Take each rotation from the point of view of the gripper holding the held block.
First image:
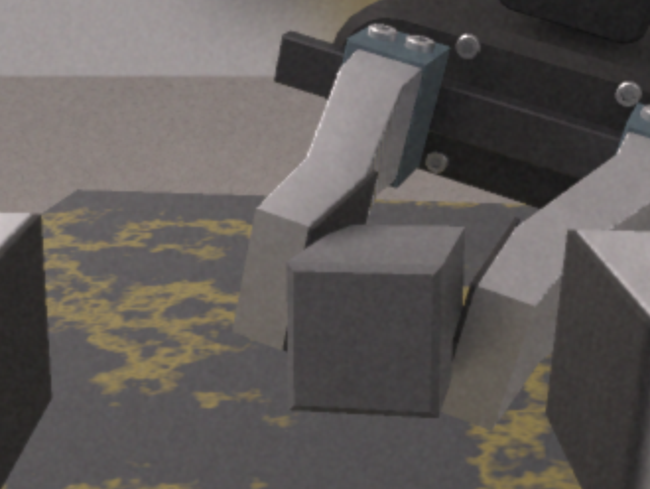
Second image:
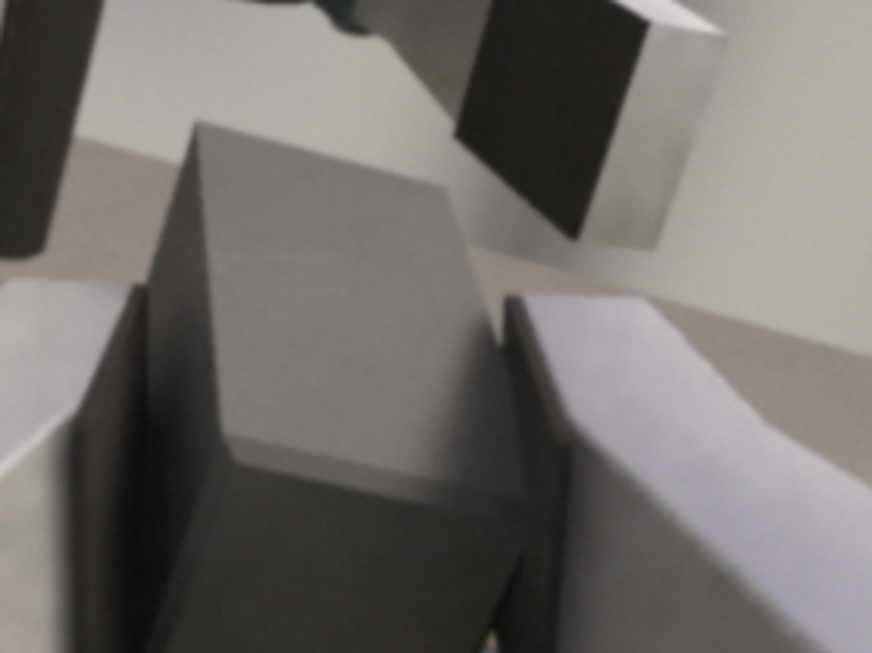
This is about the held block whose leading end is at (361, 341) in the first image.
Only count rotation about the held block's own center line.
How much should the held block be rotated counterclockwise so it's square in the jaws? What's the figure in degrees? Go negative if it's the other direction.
17
